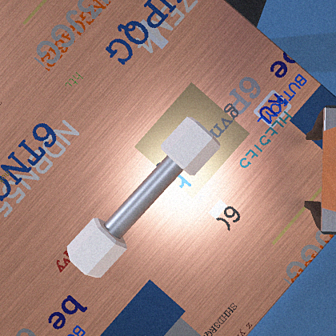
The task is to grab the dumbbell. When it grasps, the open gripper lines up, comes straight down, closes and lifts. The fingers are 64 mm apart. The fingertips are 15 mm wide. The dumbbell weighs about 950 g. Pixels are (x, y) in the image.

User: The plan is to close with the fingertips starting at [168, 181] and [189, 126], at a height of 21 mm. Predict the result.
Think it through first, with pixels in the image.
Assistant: Way in: a finger hits the dumbbell at [195, 126].
Answer: A finger hits the dumbbell on the way in.
